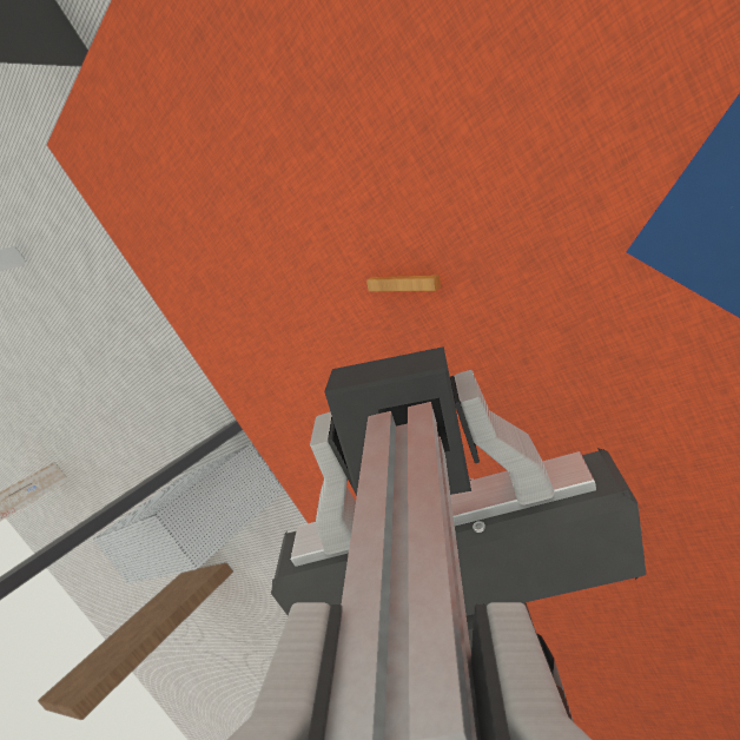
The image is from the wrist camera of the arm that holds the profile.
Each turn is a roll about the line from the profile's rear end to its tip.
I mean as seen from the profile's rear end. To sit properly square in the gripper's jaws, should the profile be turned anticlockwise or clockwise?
Clockwise
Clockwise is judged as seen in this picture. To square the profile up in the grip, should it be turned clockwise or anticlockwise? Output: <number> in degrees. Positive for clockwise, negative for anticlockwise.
14
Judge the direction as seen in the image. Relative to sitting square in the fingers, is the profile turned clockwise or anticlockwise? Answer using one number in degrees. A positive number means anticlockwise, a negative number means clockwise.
14
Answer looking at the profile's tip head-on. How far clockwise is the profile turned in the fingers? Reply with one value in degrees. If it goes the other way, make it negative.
14
